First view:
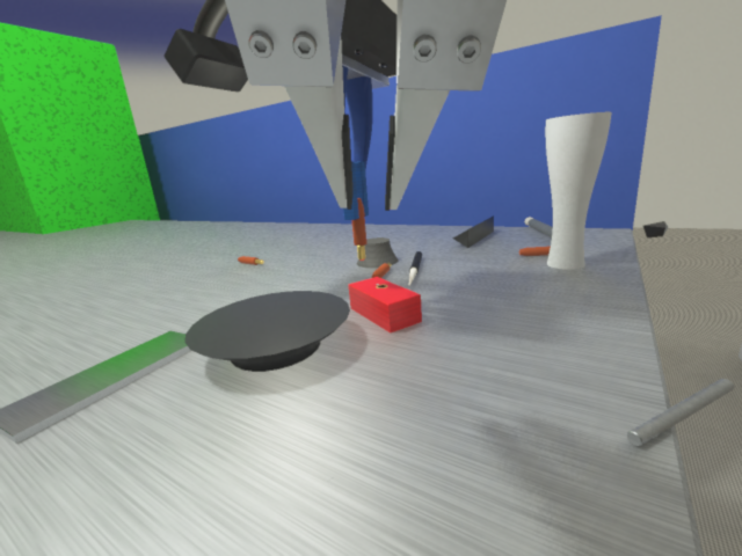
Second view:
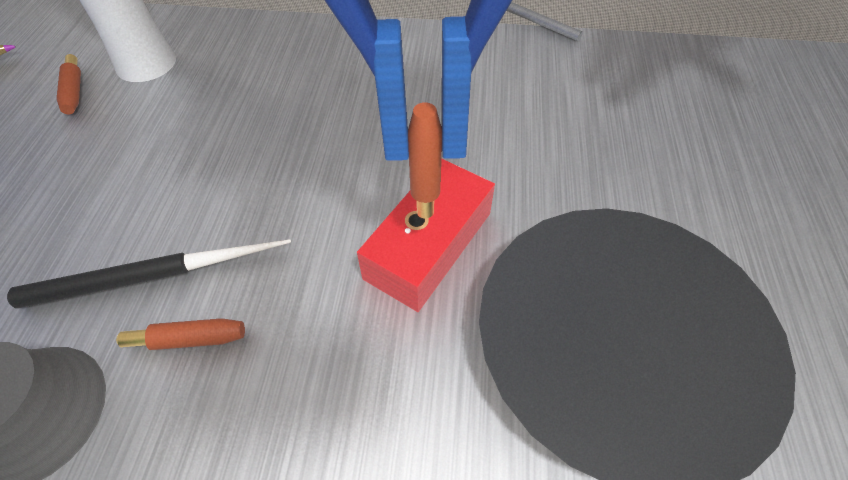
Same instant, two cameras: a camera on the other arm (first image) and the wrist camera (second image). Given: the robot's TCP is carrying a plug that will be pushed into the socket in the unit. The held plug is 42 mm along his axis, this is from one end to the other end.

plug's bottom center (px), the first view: (362, 259)
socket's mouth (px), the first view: (381, 286)
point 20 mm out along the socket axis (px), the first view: (379, 259)
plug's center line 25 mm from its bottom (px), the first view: (358, 224)
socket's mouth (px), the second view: (416, 220)
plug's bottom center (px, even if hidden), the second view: (425, 213)
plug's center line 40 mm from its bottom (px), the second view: (425, 117)
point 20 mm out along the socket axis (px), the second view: (415, 184)
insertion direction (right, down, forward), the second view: [0.01, 0.57, 0.82]
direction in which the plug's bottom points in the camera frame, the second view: [0.01, 0.57, 0.82]
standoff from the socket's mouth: 20.5 mm
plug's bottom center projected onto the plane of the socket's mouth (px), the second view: (425, 248)
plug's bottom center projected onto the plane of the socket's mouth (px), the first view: (364, 286)

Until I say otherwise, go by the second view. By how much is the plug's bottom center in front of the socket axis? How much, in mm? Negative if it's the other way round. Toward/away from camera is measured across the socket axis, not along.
12.4
